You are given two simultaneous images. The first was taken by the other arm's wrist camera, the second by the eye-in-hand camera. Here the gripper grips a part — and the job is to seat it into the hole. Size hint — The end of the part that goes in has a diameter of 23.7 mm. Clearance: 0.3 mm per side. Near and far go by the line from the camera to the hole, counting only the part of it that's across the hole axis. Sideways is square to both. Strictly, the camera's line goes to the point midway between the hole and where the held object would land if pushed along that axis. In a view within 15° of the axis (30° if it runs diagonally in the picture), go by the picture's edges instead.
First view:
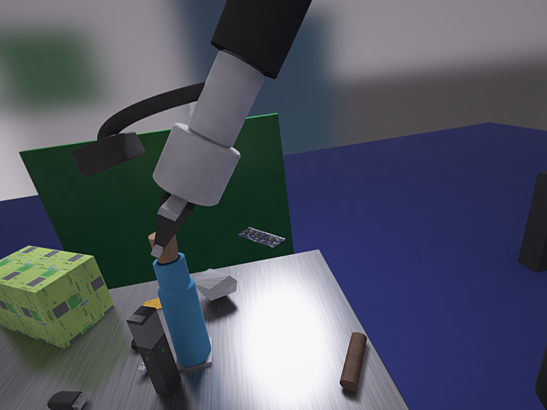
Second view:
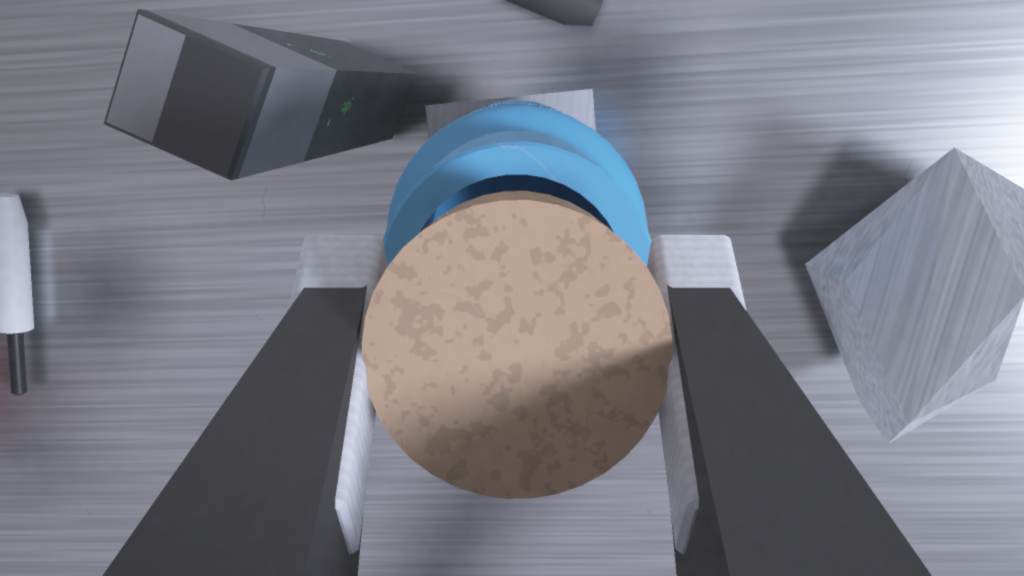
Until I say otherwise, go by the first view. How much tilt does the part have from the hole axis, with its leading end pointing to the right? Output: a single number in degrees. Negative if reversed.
+0.2
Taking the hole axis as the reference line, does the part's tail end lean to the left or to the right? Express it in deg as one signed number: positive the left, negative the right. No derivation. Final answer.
+0.2
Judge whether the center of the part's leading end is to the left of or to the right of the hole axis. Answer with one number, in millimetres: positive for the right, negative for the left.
0.0
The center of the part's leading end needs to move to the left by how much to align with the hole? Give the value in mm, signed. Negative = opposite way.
0.0
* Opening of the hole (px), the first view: (168, 259)
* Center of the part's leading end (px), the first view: (168, 258)
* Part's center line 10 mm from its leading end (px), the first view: (165, 249)
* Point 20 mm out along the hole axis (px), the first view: (163, 241)
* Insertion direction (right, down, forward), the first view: [0.14, 0.94, 0.30]
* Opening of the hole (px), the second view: (516, 284)
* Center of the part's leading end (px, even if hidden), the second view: (517, 285)
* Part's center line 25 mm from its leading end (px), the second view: (517, 348)
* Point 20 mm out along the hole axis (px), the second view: (516, 330)
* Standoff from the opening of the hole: 1.1 mm
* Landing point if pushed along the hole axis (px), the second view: (517, 283)
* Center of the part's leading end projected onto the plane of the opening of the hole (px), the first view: (168, 259)
